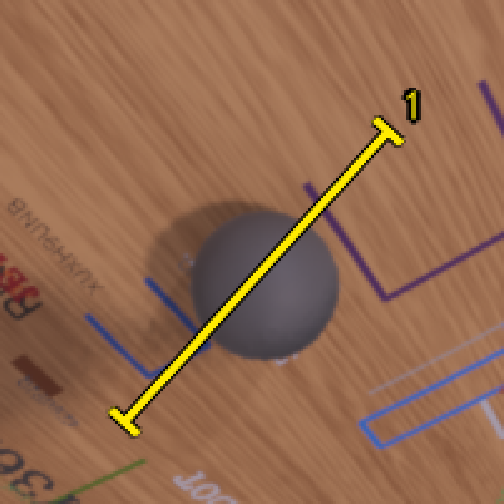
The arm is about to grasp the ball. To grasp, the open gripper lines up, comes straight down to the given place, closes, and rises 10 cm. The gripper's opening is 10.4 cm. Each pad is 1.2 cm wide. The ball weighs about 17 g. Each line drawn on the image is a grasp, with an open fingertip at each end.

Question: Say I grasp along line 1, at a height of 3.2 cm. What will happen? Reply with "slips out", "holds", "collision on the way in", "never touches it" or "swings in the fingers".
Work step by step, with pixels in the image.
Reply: Open fingertips: [124, 421] and [388, 131]
Way in: clear.
The fingers overlap it by 0.5 cm from their tips.
They meet a corner or a slope.
That's too steep for friction to hold.
Answer: slips out
